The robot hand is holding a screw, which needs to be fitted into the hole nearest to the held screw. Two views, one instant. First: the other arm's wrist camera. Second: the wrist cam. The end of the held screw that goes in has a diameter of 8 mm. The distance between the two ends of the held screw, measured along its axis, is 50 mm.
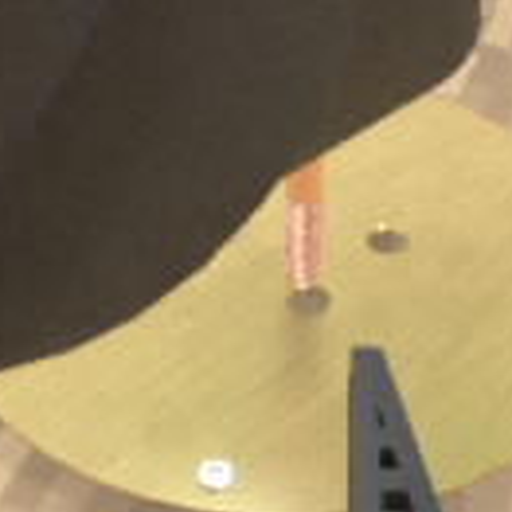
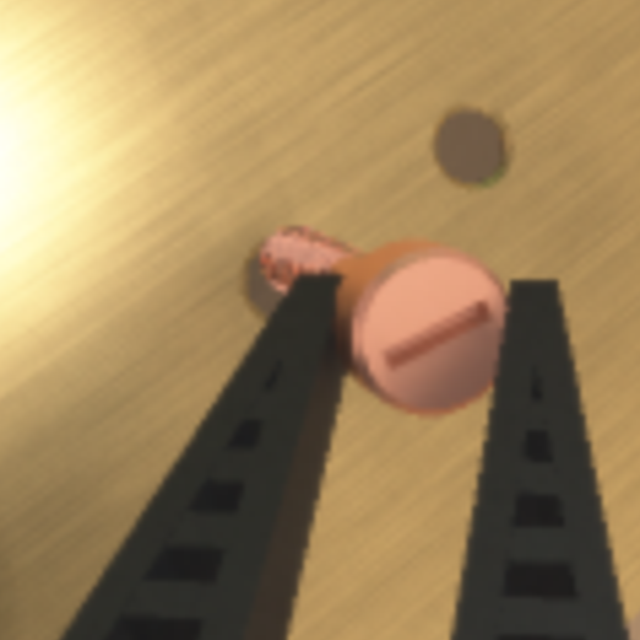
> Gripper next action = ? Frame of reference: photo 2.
Tilt the screw's back end 8° up in the image and 2° away from the camera, pivoting on its tip. Move the screw 2.7 mm down in the image and 0.7 mm away from the camera. Then push it straight in.
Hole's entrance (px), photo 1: [307, 299]
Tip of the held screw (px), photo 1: [302, 273]
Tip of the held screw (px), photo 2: [294, 258]
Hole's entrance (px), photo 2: [286, 281]
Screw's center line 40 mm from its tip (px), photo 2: [403, 316]
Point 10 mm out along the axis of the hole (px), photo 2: [311, 282]
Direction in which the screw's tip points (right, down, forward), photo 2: [-0.42, -0.21, 0.88]
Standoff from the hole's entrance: 5.5 mm
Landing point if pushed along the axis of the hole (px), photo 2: [280, 258]
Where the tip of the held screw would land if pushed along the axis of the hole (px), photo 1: [301, 291]
